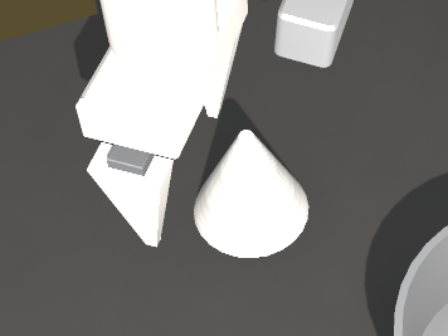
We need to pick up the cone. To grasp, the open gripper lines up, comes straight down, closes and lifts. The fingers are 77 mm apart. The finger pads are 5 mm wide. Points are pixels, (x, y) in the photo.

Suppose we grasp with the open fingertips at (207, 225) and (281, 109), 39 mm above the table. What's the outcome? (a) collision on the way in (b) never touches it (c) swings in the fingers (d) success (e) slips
d
